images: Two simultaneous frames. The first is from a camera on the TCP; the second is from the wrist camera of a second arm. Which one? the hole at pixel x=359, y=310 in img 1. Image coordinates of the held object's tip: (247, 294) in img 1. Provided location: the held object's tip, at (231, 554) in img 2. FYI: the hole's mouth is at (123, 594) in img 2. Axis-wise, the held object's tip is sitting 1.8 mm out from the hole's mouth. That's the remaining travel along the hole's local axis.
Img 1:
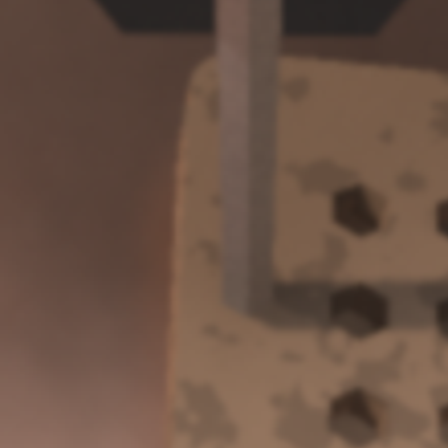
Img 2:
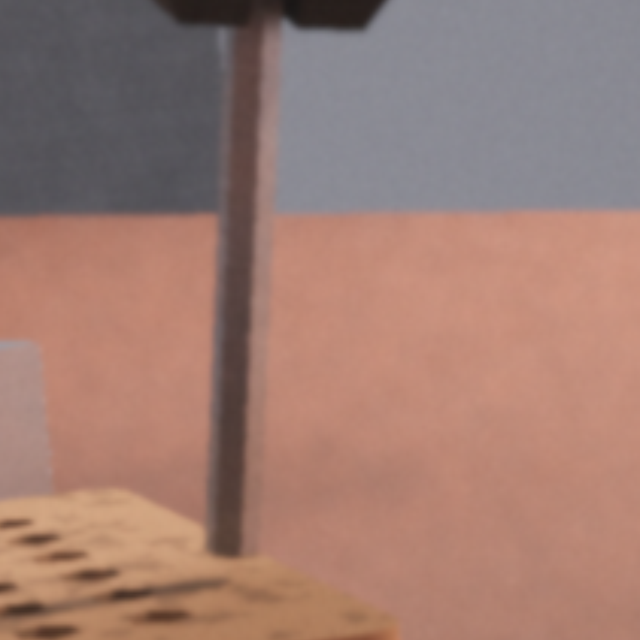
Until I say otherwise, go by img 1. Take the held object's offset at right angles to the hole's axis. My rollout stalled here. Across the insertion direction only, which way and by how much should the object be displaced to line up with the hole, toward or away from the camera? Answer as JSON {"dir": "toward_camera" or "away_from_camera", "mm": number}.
{"dir": "away_from_camera", "mm": 2}

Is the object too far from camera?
No
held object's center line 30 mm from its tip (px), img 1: (249, 55)

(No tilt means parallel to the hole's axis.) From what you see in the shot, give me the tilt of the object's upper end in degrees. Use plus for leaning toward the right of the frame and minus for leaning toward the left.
-6.4°

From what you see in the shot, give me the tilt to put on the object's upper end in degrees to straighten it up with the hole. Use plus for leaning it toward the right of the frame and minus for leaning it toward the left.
6.4°
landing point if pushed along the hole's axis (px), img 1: (244, 305)
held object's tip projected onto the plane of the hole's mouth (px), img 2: (233, 578)
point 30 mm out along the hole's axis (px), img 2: (88, 167)
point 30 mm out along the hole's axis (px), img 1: (442, 90)
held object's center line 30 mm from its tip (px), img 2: (249, 129)

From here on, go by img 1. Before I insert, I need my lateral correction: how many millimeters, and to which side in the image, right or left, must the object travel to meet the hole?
8 mm, right

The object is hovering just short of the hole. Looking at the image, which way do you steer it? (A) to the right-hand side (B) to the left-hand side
A

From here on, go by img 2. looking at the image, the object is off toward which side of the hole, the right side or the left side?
the right side

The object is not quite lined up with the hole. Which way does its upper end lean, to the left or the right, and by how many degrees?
To the right, 6.3°

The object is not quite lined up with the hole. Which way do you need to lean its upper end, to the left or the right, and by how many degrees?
To the left, 6.3°
